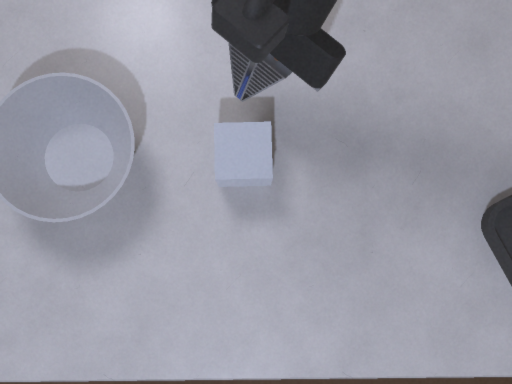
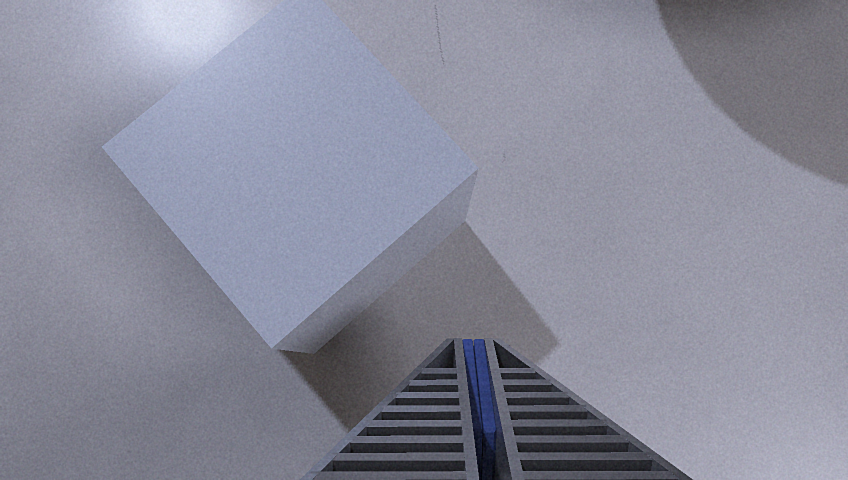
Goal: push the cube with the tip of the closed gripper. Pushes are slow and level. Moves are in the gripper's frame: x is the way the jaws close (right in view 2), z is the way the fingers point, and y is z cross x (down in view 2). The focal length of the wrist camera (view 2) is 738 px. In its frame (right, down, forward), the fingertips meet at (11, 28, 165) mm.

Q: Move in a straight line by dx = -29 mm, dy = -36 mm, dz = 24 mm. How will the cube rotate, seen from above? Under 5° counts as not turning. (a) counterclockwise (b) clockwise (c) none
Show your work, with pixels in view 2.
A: The push goes from (472, 366) to (346, 178).
In view 2, it goes mostly up.
The center of mass is at (310, 189). Projected to the push's height, it's at (296, 168).
The push's line passes right of the center of mass.
Pushing up, right of the center of mass, turns it counterclockwise.
Answer: a

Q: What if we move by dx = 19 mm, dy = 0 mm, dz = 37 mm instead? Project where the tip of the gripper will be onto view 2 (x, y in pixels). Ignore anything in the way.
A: (534, 290)
